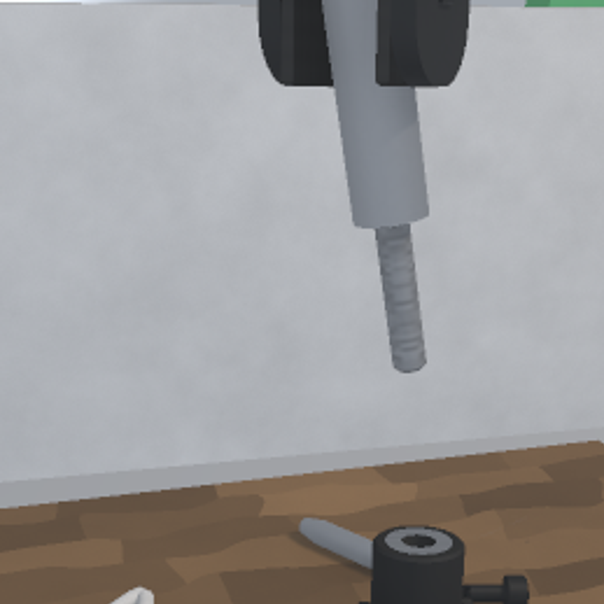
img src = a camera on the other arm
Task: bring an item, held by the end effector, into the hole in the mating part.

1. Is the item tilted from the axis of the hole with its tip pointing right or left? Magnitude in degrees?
right, 9°

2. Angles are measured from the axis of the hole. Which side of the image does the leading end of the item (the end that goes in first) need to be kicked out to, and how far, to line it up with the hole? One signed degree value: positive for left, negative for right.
9°

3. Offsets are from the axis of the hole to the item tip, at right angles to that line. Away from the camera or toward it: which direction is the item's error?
Away from the camera.

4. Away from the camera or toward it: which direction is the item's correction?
Toward the camera.

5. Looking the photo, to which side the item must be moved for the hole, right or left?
Right

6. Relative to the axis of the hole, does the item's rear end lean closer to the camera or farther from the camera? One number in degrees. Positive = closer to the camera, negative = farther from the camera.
6

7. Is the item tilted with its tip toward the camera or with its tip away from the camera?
It's tilted 6° with its tip away from the camera.

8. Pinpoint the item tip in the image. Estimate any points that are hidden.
(410, 368)

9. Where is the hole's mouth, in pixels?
(418, 541)

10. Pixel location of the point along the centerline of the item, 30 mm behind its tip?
(377, 109)

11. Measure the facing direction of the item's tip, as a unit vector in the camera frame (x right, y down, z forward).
[0.16, 0.92, 0.37]

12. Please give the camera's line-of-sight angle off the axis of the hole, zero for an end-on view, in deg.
68°

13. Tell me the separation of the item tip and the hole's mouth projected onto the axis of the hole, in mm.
21 mm

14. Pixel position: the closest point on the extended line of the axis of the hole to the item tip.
(426, 373)

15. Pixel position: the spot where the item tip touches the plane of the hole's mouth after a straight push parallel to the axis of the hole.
(403, 534)

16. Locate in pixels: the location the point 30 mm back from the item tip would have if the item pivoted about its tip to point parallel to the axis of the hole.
(420, 104)
